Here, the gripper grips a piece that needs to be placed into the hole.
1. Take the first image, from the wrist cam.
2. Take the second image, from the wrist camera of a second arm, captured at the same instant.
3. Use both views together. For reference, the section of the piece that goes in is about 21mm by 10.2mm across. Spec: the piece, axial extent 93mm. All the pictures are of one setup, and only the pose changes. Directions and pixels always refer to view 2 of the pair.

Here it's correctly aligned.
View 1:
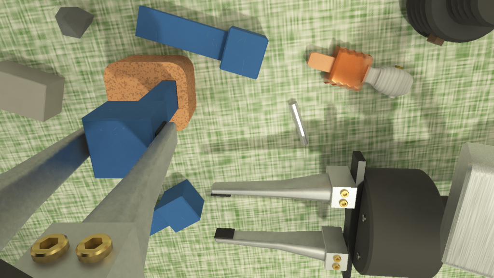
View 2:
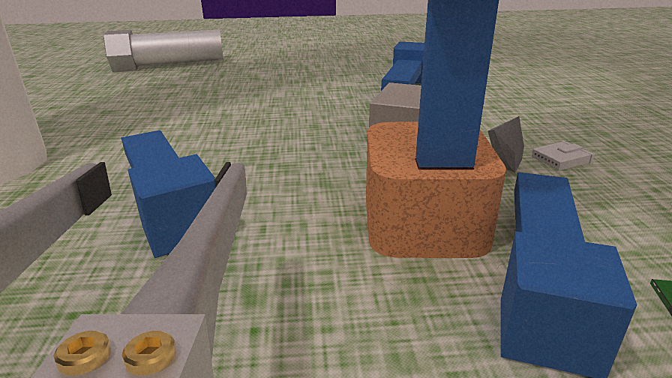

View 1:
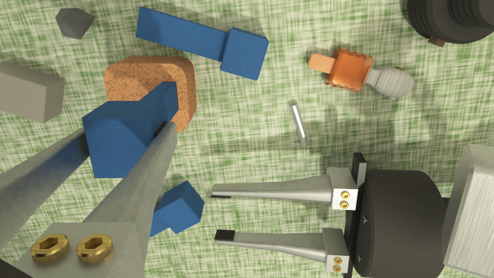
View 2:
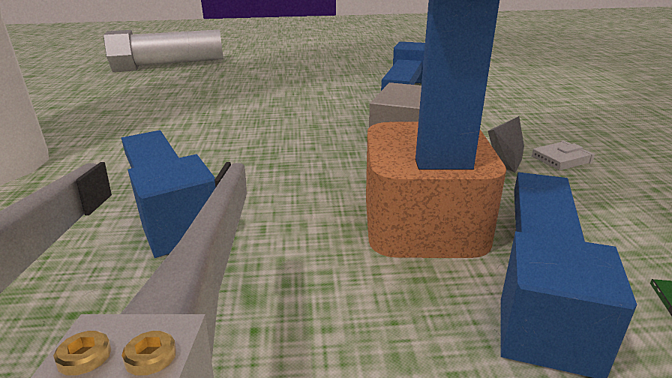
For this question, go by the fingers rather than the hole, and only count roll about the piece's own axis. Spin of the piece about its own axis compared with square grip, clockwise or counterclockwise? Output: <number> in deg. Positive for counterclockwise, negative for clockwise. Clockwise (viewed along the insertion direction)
0
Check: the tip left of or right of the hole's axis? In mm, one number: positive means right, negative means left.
0.0
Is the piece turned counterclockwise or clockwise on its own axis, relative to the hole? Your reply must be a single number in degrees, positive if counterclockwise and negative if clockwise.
0
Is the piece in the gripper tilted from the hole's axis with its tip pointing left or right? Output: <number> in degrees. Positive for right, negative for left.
0
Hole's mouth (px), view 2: (444,163)
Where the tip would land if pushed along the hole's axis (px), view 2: (443,163)
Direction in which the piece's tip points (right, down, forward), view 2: [0.01, 0.88, 0.48]

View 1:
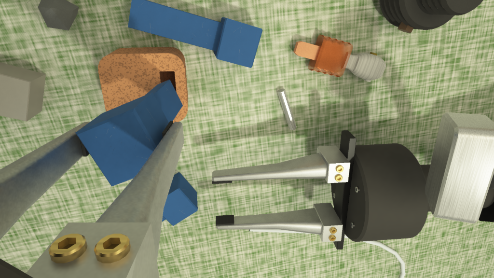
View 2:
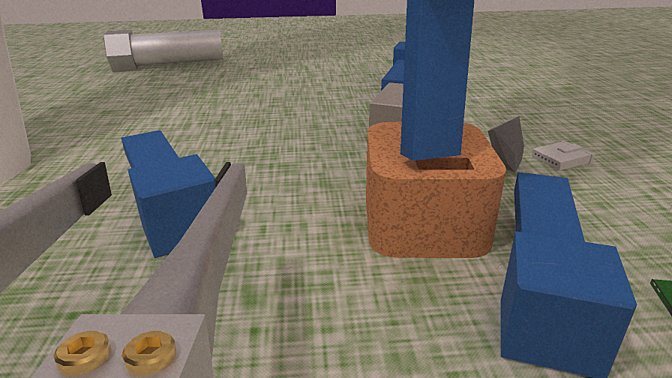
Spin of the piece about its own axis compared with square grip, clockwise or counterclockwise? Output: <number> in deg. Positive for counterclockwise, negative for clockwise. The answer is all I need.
22
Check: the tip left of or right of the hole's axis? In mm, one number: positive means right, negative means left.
-5.5
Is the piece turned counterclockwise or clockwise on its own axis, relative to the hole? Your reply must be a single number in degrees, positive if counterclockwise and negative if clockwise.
22
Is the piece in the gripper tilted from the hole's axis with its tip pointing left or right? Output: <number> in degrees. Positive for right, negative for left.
2
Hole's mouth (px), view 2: (444,163)
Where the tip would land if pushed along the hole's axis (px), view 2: (429,164)
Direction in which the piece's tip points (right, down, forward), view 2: [0.00, 0.94, 0.33]

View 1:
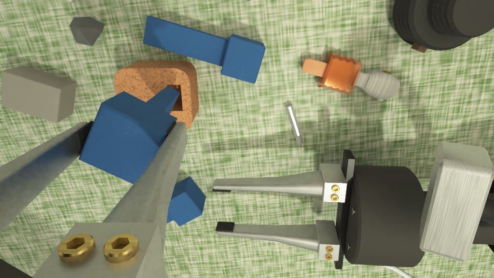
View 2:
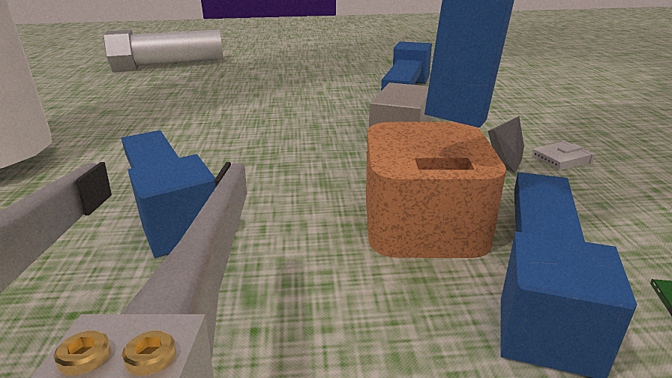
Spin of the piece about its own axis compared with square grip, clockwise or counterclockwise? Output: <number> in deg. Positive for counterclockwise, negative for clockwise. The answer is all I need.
-29
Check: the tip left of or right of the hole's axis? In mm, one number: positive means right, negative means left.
2.2
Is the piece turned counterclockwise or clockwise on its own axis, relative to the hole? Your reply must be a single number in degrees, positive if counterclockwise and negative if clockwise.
-29
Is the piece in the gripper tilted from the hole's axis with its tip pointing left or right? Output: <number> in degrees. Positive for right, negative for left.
-4
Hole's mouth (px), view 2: (444,163)
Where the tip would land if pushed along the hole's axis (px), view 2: (449,162)
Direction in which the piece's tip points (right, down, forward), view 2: [-0.05, 0.86, 0.51]
